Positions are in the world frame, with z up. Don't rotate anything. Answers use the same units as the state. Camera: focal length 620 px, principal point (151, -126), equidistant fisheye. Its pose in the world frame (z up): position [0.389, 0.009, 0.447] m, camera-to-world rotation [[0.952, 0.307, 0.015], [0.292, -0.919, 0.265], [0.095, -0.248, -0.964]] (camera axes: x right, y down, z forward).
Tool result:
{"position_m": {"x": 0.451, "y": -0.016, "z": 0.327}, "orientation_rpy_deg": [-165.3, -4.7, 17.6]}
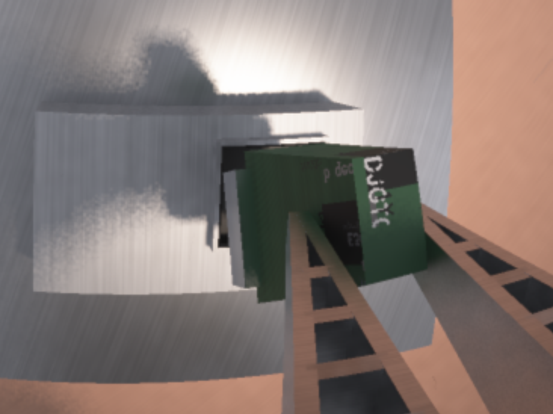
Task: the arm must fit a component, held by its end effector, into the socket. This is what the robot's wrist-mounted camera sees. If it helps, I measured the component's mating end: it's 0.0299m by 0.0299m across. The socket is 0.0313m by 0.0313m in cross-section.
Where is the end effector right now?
{"x": 0.451, "y": -0.016, "z": 0.327}
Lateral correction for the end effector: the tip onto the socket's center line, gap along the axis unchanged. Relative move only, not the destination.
{"x": 0.006, "y": 0.001, "z": 0.000}
